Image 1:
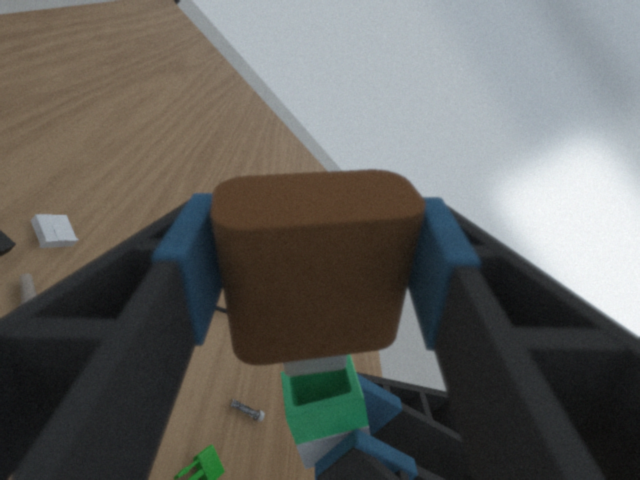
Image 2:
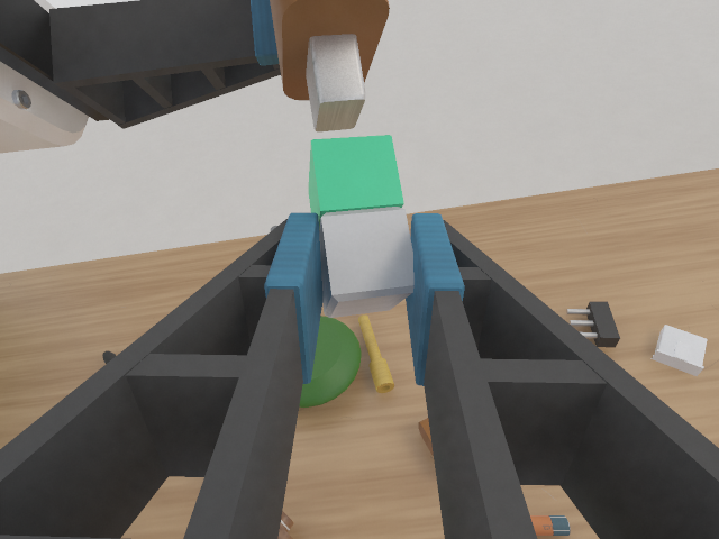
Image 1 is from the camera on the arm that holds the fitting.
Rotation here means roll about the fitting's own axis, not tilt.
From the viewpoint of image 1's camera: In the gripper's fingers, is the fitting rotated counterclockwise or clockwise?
Counterclockwise
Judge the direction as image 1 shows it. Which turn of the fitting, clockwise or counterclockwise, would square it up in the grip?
Clockwise
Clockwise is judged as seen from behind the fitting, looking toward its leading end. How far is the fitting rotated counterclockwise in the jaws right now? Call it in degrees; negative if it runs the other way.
10.8
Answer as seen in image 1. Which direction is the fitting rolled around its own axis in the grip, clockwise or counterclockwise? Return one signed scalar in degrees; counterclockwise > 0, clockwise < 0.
10.8
